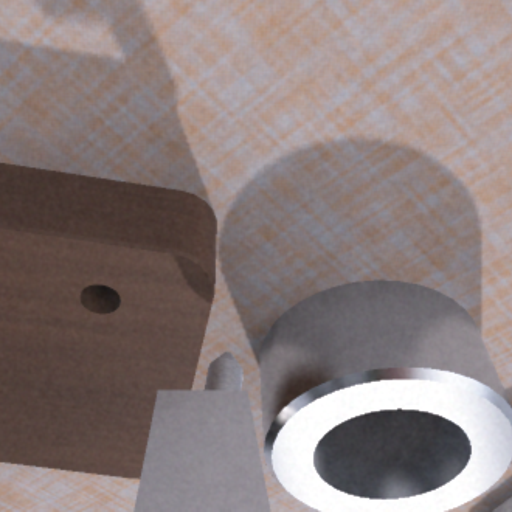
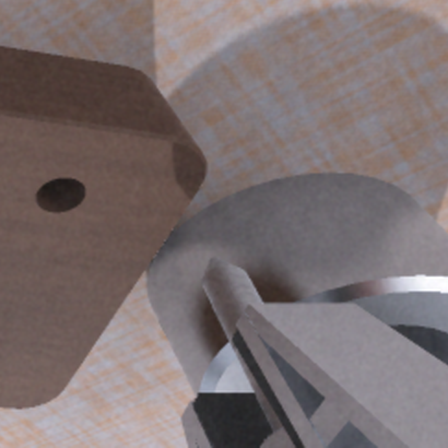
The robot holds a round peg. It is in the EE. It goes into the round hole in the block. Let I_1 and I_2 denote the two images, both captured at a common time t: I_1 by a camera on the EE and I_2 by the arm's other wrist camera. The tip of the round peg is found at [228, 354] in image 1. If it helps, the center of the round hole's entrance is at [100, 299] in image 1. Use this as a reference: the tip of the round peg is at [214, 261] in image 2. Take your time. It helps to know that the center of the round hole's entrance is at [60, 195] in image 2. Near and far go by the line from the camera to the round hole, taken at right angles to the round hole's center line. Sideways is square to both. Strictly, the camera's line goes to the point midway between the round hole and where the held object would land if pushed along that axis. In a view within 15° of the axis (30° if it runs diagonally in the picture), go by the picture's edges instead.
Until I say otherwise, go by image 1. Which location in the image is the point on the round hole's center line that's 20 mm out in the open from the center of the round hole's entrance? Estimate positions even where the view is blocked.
[66, 436]

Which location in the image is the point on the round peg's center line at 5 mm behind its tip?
[223, 384]

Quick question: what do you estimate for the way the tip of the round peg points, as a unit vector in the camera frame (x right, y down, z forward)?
[0.14, -0.47, 0.87]

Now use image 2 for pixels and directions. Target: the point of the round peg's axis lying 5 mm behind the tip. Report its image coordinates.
[233, 296]

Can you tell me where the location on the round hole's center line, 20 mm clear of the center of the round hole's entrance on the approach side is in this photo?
[131, 358]

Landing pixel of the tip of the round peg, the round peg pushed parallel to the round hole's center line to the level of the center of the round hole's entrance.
[199, 235]

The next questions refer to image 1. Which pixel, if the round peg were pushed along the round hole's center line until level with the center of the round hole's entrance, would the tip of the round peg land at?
[228, 333]

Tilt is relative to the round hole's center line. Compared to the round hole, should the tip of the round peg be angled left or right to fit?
Left.

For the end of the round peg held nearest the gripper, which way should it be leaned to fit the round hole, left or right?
right

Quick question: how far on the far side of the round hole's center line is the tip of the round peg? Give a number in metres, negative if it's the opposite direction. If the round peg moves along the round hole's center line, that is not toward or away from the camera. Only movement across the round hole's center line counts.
+0.0039

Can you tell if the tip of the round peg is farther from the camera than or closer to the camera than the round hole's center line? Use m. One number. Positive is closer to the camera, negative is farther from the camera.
-0.0039

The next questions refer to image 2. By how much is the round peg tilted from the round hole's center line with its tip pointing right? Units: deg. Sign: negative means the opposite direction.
+4
